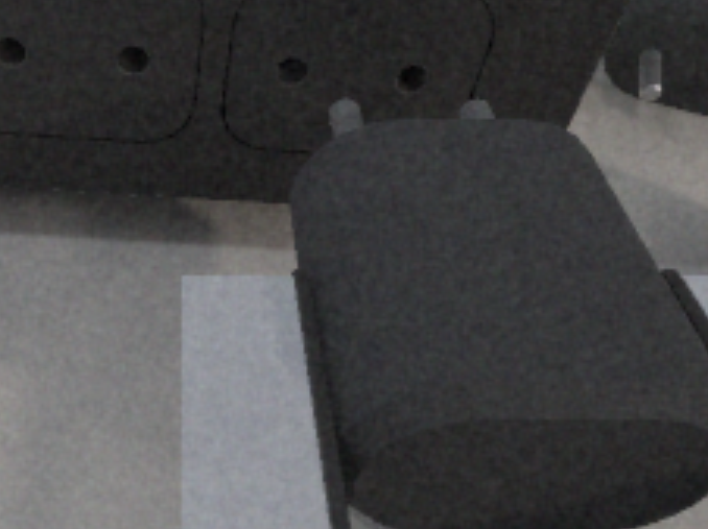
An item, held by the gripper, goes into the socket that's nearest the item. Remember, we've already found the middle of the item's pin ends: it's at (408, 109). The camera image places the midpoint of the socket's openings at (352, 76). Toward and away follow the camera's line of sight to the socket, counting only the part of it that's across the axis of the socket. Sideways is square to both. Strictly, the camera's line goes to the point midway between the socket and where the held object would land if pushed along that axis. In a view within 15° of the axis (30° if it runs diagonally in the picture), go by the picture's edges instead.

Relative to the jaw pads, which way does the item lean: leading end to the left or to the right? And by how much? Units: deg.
0 degrees

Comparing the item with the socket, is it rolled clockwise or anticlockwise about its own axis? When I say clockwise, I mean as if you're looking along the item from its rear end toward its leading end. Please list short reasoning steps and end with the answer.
Across its leading end, its midline runs from (329, 109) to (487, 109)
Matched to the socket, that would run from (330, 104) to (486, 114)
So it's rolled about 4° anticlockwise
Answer: Anticlockwise

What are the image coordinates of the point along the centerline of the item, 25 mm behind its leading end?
(448, 226)

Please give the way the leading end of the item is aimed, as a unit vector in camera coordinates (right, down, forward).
[0.00, -0.68, 0.74]

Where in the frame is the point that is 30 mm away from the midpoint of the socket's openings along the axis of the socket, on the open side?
(385, 204)

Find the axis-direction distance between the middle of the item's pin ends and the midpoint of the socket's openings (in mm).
10.6

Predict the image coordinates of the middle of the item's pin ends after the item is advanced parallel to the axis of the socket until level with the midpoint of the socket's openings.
(395, 69)

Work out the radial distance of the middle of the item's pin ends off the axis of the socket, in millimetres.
6.6
